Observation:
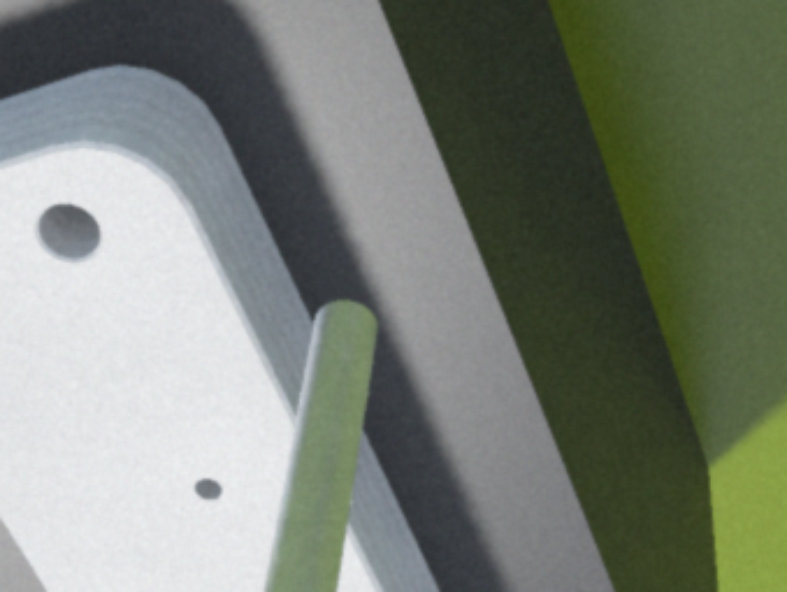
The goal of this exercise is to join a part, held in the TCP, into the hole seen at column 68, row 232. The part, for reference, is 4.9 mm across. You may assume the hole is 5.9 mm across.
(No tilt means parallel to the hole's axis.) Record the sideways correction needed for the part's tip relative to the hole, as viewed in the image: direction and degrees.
Right, 2°
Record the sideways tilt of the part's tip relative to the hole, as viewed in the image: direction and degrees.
Left, 2°
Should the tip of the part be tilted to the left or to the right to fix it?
The tip should be tilted to the right.
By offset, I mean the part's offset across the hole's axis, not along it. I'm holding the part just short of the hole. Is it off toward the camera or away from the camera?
It's off toward the camera.
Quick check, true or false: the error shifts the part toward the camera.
True
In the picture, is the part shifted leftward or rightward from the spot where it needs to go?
It's shifted rightward.
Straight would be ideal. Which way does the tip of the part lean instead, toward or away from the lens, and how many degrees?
Toward the lens, 5°
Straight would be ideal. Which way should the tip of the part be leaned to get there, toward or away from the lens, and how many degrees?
Away from the lens, 5°
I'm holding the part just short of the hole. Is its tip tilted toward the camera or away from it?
Toward the camera.
